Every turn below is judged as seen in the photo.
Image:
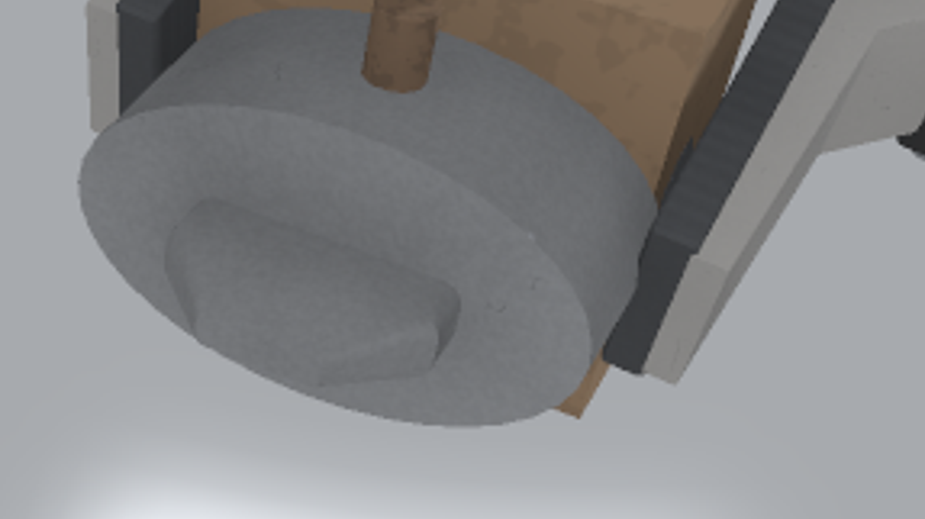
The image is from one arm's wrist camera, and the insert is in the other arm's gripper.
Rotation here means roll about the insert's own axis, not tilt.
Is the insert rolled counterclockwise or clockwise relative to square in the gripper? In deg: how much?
4° counterclockwise
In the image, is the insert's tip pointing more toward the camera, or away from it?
toward
